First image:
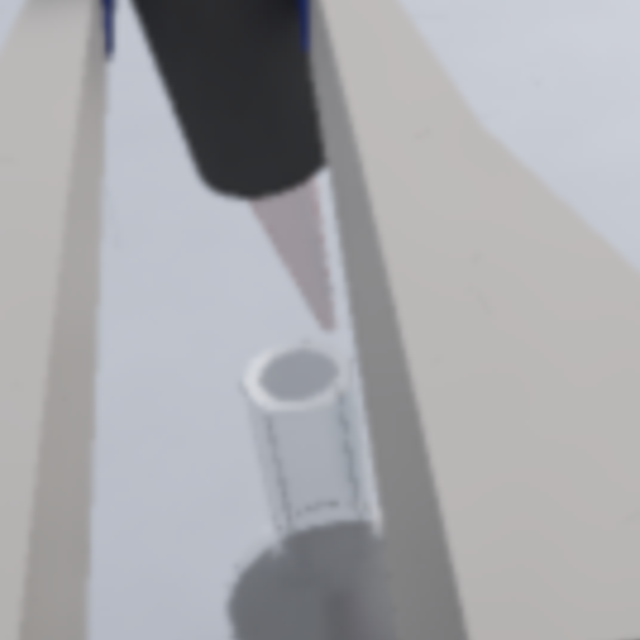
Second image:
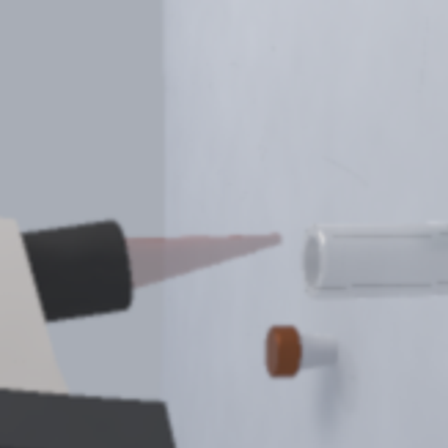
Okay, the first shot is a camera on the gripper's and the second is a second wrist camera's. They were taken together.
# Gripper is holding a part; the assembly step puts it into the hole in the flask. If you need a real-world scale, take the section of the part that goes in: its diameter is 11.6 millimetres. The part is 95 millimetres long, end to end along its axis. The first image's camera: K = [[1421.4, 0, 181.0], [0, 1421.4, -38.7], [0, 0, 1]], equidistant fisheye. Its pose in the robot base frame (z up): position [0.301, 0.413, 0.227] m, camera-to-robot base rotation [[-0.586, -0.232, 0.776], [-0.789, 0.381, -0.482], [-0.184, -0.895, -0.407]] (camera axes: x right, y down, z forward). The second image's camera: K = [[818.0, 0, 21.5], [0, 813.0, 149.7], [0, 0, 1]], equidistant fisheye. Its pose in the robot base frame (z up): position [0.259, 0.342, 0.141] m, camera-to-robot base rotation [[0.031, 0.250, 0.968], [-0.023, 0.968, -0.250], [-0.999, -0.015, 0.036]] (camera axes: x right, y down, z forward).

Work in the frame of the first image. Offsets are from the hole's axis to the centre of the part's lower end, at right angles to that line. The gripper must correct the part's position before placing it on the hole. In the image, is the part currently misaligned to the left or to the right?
To the right
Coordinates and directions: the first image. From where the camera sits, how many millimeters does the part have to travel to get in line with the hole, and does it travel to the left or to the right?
6 mm, to the left
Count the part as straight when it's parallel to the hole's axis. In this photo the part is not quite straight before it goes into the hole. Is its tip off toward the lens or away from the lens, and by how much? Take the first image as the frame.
Away from the lens, 7°
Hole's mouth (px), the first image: (297, 375)
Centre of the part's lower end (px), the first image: (329, 327)
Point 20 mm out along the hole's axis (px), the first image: (278, 274)
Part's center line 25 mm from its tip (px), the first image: (289, 211)
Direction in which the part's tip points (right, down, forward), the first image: [0.29, 0.81, 0.51]
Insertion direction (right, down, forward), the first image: [0.18, 0.89, 0.41]
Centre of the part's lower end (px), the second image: (280, 238)
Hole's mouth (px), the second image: (311, 262)
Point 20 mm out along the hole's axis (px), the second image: (228, 262)
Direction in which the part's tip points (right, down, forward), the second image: [0.99, -0.14, 0.04]
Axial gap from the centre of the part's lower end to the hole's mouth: 9 mm
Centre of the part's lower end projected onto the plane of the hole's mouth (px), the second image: (315, 238)
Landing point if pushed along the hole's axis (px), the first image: (335, 368)
